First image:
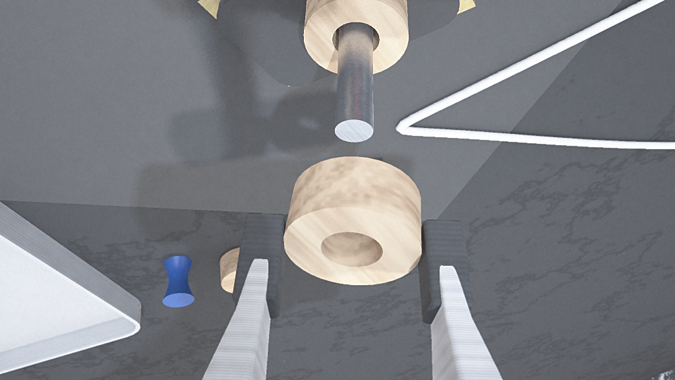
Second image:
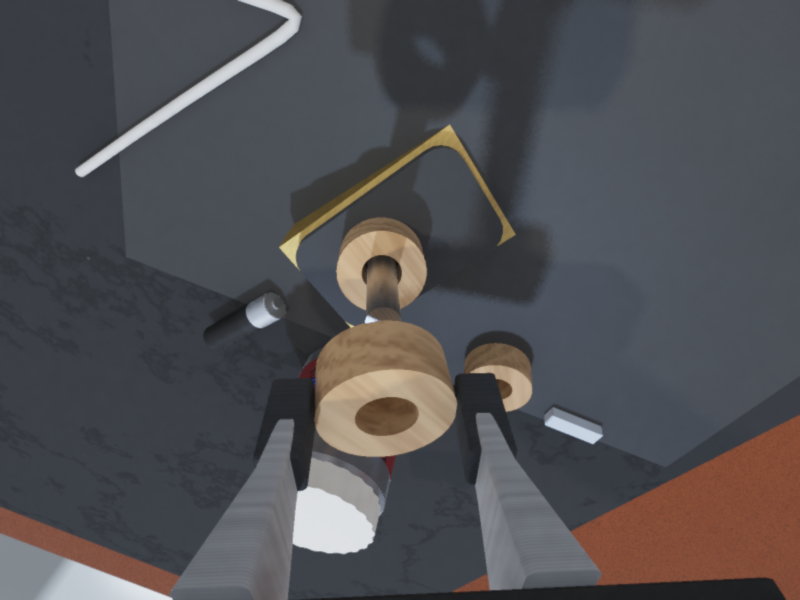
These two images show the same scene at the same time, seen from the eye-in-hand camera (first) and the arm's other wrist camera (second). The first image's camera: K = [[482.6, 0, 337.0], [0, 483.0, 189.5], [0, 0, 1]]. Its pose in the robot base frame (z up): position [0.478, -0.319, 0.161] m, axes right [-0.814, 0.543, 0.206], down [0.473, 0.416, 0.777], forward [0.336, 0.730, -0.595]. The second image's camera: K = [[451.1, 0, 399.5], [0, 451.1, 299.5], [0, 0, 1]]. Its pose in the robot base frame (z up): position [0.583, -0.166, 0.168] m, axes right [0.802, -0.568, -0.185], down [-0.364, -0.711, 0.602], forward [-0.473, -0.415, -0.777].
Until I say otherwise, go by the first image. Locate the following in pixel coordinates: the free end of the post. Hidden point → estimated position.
(354, 131)
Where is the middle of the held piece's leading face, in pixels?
(356, 200)
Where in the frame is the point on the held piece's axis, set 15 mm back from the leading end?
(351, 248)
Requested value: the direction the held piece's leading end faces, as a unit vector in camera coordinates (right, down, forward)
[0.10, -0.76, 0.64]
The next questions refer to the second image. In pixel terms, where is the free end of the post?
(383, 322)
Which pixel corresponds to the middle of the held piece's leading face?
(381, 367)
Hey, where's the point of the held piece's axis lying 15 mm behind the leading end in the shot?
(386, 415)
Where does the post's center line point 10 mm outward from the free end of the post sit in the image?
(384, 341)
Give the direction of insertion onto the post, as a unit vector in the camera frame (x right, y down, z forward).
[-0.05, -0.47, 0.88]
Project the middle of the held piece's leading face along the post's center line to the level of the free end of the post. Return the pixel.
(380, 323)
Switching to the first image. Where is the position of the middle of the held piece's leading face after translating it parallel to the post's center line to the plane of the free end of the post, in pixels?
(357, 131)
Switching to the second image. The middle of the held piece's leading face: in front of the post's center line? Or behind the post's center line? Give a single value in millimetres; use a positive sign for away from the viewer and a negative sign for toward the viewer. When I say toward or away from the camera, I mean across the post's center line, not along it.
0.0
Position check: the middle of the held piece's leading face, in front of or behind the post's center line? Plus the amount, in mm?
0.0 mm
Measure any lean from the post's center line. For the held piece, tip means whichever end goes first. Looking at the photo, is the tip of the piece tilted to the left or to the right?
To the left.
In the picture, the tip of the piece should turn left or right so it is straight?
right
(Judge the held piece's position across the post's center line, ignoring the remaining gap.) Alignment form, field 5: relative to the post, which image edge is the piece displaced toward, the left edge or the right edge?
Left edge
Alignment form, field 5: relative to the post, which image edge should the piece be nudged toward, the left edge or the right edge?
Right edge
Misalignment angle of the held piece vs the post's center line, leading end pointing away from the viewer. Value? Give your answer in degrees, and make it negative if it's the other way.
-12
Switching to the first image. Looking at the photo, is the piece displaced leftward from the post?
No
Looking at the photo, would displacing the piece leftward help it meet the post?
Yes
